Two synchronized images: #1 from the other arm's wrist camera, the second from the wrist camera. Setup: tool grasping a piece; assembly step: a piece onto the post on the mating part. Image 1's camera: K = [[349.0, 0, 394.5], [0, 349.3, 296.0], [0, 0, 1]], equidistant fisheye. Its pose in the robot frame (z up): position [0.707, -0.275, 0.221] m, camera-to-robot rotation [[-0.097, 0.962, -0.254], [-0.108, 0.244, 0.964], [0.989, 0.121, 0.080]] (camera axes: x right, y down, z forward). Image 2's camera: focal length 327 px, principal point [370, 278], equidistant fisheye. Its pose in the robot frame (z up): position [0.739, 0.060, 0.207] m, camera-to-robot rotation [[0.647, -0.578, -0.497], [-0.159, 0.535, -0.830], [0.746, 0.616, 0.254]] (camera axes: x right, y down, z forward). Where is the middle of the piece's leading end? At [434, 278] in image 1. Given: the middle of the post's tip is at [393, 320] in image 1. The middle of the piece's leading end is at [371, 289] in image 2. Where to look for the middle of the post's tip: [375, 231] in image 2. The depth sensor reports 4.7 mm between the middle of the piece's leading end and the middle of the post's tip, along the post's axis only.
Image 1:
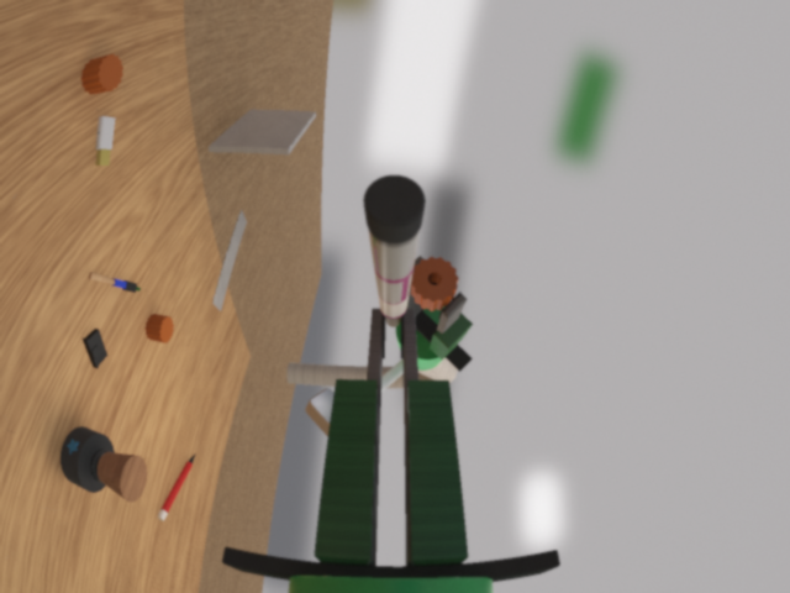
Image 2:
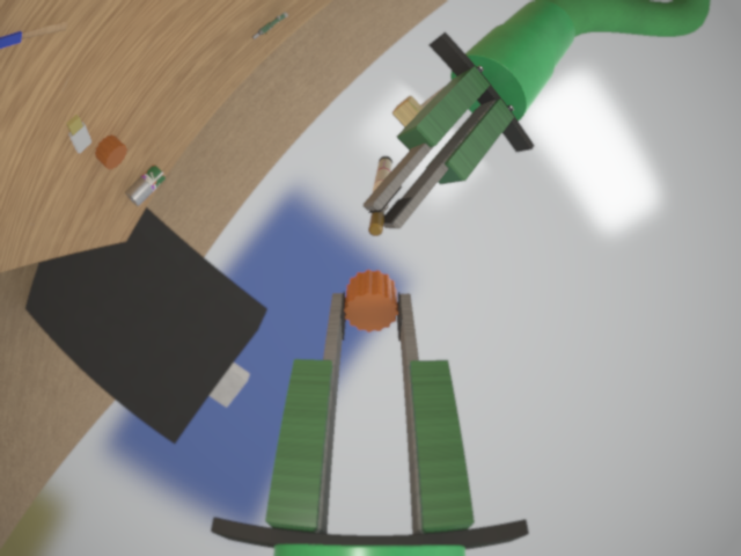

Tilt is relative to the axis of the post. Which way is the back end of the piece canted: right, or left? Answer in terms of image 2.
It's canted right.
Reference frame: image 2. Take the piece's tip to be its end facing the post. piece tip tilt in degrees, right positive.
-4.4
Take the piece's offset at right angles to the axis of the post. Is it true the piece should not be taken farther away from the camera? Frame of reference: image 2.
Yes
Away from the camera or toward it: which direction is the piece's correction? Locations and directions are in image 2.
Toward the camera.
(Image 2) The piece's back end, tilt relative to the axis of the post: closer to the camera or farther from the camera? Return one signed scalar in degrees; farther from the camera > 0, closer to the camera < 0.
+0.2
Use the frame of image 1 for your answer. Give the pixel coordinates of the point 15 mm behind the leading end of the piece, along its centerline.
[433, 287]
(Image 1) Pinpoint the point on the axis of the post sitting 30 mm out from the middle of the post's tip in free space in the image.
[393, 329]
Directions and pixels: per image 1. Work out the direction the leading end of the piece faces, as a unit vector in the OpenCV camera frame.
[-0.05, -0.30, -0.95]
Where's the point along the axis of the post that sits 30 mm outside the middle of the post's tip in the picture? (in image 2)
[370, 263]
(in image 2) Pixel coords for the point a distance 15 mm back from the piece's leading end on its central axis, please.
[371, 307]
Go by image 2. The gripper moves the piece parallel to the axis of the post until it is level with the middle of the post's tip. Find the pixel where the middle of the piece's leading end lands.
[372, 284]
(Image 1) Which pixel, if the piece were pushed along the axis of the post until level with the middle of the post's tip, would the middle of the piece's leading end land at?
[435, 276]
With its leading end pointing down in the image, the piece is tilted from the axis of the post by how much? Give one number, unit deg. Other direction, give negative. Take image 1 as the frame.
-2.7
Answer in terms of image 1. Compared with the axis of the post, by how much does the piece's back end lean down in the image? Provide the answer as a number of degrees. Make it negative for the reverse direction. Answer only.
+2.7
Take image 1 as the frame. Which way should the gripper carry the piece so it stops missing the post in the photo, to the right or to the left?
It should carry it to the left.
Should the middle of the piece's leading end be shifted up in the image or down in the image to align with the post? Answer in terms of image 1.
down
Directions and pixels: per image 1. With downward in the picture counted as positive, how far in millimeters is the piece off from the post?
-25 mm
